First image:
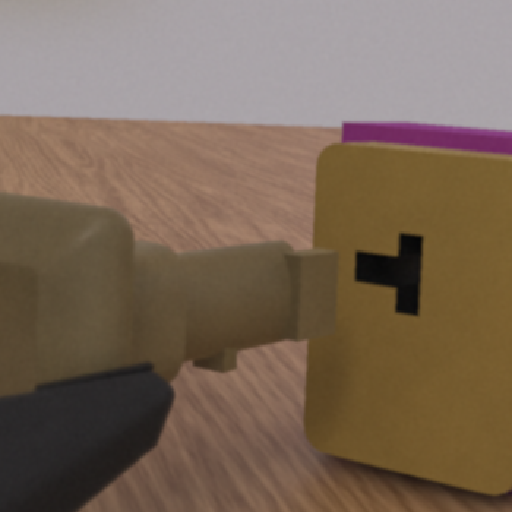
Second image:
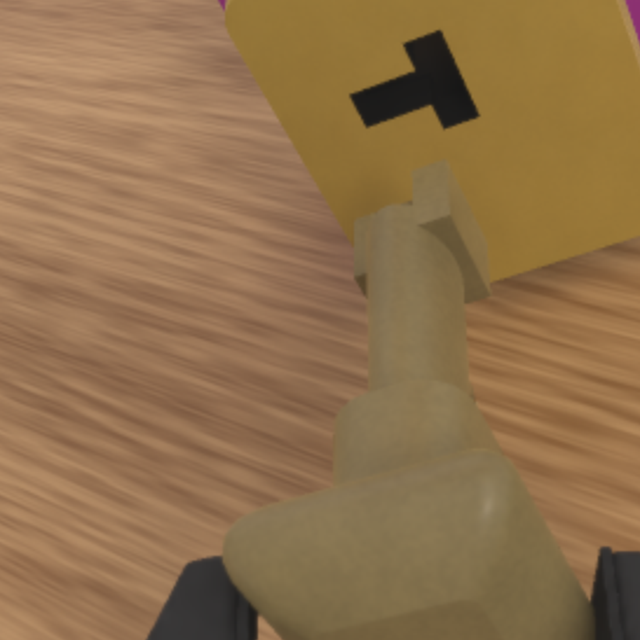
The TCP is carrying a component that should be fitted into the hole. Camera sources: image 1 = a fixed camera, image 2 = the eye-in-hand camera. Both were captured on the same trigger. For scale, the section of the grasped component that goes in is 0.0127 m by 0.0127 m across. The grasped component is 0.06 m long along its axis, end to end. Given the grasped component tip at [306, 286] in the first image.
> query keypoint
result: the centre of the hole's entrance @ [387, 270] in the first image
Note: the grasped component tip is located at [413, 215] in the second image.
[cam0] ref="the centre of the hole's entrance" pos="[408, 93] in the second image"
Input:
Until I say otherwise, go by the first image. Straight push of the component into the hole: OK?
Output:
Yes. It's lined up and straight, so push it straight in.

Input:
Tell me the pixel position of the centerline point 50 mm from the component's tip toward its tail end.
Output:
[58, 327]

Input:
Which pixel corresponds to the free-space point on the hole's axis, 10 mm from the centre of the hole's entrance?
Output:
[352, 276]

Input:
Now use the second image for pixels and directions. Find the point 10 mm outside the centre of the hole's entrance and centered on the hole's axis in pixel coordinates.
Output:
[410, 145]

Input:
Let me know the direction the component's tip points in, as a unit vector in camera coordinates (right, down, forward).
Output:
[0.00, -0.79, 0.61]

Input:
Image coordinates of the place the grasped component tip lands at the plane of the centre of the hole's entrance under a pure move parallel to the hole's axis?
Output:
[409, 95]

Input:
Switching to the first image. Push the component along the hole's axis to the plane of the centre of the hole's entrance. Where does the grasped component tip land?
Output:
[387, 273]

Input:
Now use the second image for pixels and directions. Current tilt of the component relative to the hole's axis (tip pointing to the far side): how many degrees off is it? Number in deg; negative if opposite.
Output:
0
